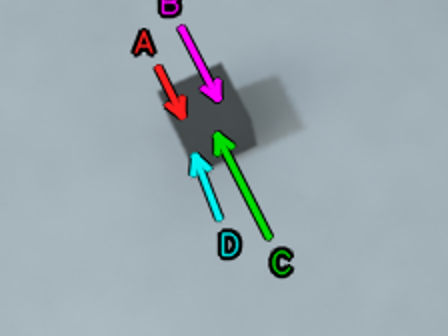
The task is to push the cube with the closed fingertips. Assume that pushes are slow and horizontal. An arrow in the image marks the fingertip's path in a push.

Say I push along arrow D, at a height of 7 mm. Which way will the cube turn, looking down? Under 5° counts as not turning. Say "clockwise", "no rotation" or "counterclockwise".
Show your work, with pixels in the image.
The push goes from (219, 218) to (195, 156).
In the image, it goes mostly up.
The center of mass is at (208, 119). Projected to the push's height, it's at (210, 124).
The push's line passes left of the center of mass.
Pushing up, left of the center of mass, turns it clockwise.
Answer: clockwise
